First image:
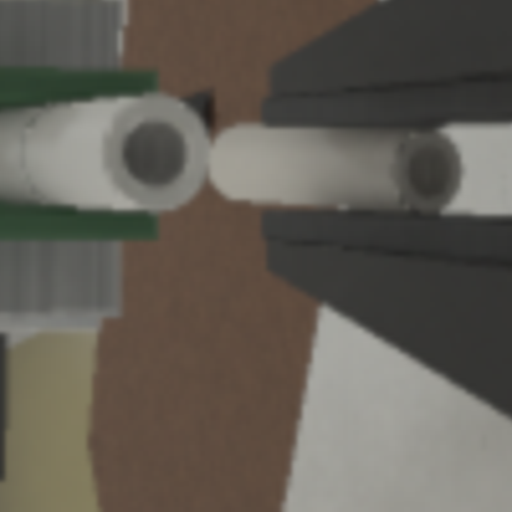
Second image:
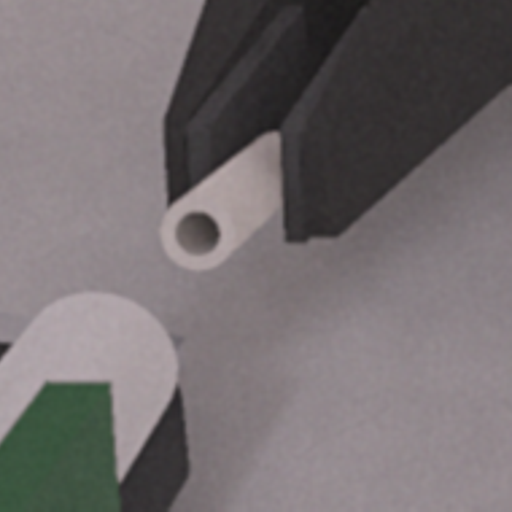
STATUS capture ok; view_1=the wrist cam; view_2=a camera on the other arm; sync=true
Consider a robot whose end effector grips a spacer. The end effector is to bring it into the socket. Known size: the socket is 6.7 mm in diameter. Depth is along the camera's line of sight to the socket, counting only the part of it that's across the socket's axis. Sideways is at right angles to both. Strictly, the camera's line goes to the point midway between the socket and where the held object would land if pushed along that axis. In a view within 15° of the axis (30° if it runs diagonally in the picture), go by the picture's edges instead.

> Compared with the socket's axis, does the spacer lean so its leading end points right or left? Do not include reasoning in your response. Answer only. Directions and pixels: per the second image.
Left

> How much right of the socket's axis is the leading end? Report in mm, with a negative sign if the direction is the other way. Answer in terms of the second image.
0.4

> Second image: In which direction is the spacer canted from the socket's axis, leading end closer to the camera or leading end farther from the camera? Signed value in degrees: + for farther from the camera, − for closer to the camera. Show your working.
Leading end at (197, 233)
20 mm back along its center line: (263, 177)
If it were straight, that would be at (257, 147)
The difference has a component of 20.3 px farther from the camera
At about 9.77 px/mm, that's 20.3 / 9.77 = 2.1 mm
Its tail end leans asin(2.1 / 20) = 6° that way, so its leading end points closer to the camera
Answer: -6

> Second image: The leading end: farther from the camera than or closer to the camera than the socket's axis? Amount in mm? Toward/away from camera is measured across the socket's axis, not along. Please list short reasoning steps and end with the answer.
The second image: leading end at (197, 233), socket at (101, 362)
The first image: leading end at (240, 163), socket at (157, 153)
Let g be the gap along the axis, d the offset away from the second image's camera, and s the offset to the right in the second image
s ≈ 0.4 mm
In the second image it looks 12.7 mm out along the axis: 0.54 g - 0.84 d = 12.7
In the first image it looks 7.1 mm out along the axis: 0.36 g + 0.78 d + 0.52 s = 7.1
Solving: g = 21.7 mm, d = -1.2 mm
Answer: 1.2 mm closer
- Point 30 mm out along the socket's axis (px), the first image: (290, 150)
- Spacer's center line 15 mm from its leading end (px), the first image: (342, 167)
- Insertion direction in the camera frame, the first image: [-0.30, 0.01, 0.95]
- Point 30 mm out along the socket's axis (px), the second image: (213, 202)
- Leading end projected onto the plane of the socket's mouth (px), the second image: (113, 352)
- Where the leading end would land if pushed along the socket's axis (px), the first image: (150, 163)

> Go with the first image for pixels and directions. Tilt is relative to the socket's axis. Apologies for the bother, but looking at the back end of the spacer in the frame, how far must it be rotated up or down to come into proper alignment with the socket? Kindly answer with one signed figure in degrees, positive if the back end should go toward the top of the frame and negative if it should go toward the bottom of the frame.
+2°

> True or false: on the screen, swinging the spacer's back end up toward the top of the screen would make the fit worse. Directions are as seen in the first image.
False
